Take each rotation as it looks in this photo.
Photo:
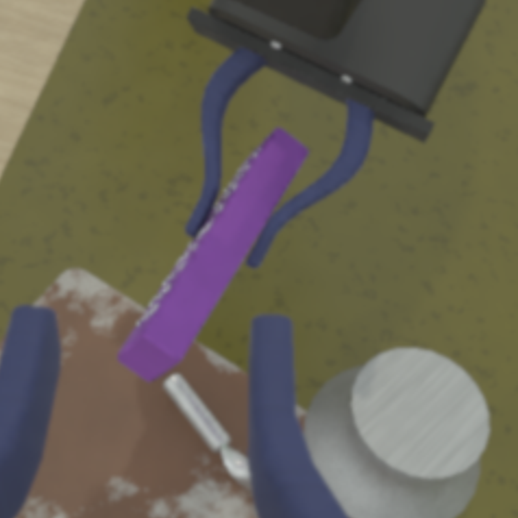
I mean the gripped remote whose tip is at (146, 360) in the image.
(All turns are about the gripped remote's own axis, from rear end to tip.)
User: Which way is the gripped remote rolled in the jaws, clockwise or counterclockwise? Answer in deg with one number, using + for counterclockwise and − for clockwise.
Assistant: -18
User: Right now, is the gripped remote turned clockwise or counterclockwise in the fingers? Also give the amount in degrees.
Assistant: 18° clockwise
